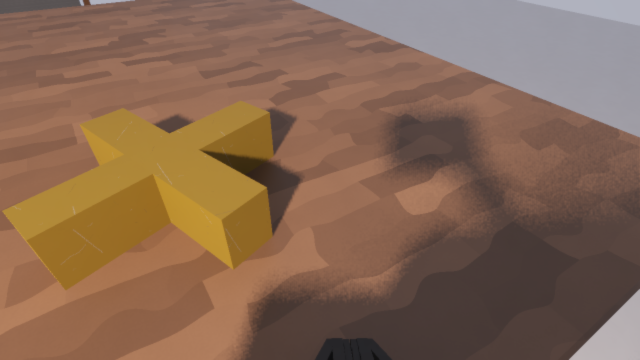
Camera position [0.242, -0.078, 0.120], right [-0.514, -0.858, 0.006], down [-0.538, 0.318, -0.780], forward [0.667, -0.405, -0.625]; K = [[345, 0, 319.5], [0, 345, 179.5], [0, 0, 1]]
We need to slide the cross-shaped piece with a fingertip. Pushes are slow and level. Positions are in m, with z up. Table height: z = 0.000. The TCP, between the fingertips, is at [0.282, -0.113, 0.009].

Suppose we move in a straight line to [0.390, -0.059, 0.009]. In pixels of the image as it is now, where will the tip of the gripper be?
[119, 208]

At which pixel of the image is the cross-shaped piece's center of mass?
[170, 177]

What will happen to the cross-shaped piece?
It slides, and turns clockwise by about 20° (seen from above).

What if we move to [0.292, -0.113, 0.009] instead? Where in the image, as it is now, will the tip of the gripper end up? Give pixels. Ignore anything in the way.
[332, 323]

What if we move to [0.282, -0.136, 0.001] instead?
[401, 326]
